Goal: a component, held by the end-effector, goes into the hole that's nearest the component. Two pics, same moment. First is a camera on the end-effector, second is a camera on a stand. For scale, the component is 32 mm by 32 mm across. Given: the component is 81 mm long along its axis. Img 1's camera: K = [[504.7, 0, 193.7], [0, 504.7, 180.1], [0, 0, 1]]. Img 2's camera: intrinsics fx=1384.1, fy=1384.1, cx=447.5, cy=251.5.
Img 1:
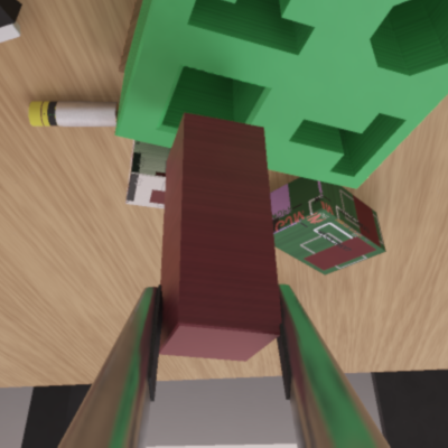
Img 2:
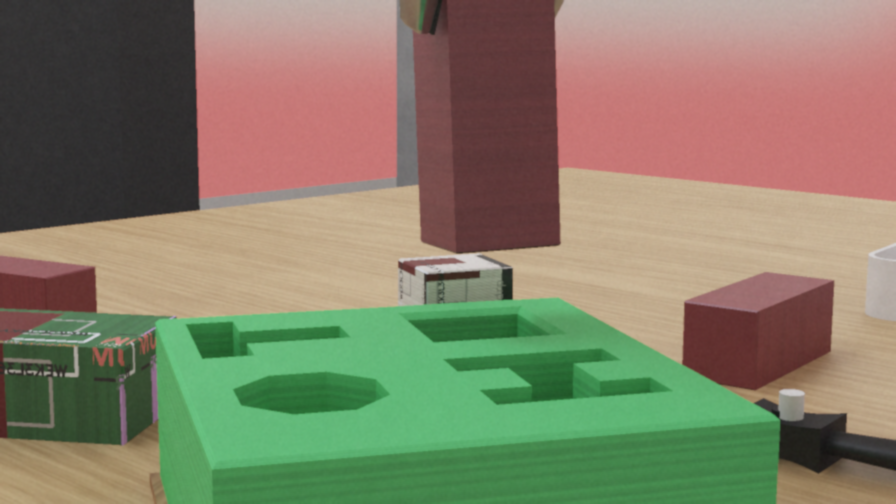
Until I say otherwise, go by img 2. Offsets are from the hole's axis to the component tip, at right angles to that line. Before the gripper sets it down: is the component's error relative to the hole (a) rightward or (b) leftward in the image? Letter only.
a
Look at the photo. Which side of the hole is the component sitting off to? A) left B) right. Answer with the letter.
B
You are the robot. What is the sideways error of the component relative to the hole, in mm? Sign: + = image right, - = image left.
+2.5 mm
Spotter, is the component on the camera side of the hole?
Yes
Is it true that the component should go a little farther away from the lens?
Yes
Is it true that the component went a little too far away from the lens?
No
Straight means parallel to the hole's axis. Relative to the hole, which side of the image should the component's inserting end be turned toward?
Left
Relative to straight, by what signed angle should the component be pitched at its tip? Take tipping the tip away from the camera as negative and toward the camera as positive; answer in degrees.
-2.5°
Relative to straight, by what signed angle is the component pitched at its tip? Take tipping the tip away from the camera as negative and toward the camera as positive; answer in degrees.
+2.5°
